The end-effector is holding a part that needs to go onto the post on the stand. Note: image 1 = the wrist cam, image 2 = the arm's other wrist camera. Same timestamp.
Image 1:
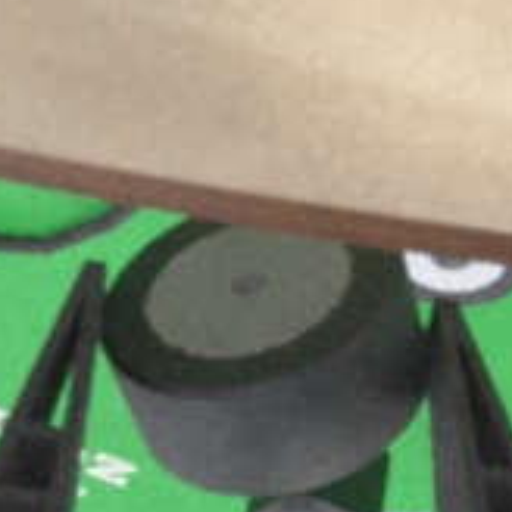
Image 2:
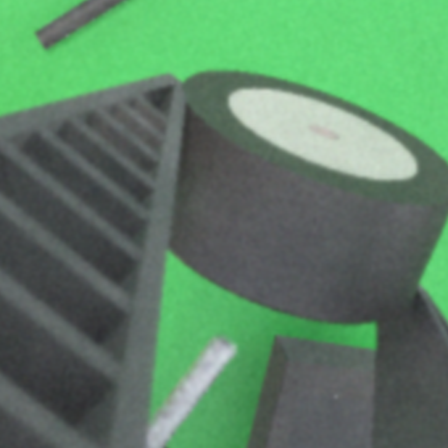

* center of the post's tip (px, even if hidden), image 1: [222, 147]
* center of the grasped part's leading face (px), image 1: [247, 283]
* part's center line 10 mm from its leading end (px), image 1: [271, 353]
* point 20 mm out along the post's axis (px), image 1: [217, 274]
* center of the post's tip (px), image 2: [228, 339]
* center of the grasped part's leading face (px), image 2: [277, 249]
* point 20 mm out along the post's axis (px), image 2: [328, 207]
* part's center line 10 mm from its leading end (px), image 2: [308, 171]
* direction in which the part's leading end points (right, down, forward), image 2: [-0.34, 0.86, 0.40]
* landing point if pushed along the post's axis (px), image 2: [208, 341]
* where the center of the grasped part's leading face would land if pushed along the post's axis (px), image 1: [253, 196]
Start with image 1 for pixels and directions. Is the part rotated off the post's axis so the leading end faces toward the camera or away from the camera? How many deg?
away, 12.3 degrees
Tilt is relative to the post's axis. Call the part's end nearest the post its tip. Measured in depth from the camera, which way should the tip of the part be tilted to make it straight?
Toward the camera
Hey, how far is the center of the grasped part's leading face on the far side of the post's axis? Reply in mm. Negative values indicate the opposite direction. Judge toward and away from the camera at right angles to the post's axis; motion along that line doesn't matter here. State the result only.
-6.3
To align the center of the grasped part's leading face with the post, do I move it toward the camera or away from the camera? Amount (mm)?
away, 6.3 mm
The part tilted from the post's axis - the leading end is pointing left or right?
left
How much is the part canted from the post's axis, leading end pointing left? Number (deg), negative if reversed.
17.4
